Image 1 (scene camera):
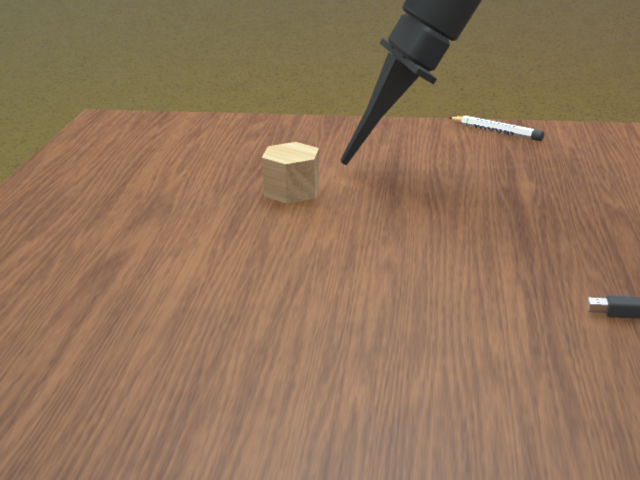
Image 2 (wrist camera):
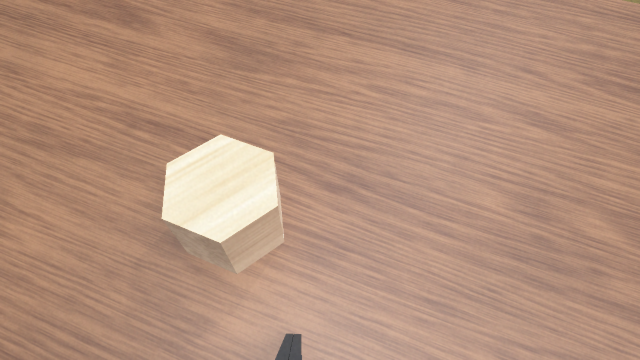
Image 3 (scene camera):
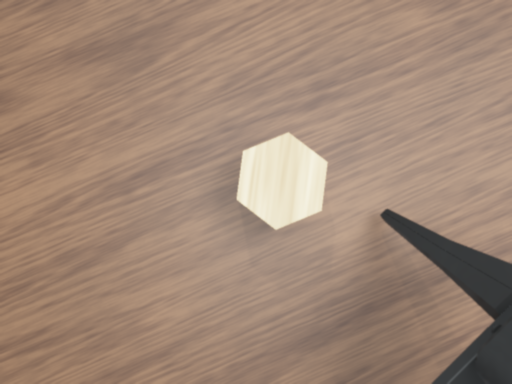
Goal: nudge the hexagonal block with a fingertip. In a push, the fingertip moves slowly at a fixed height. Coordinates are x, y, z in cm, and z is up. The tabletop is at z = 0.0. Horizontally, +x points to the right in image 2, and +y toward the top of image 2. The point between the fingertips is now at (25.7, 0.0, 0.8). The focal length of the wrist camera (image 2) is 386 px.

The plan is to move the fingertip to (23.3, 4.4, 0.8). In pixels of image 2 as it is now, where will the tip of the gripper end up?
(245, 238)

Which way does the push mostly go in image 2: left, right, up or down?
up

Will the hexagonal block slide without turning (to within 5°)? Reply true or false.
true

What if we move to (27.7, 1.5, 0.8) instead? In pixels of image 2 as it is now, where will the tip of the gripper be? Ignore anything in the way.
(342, 303)
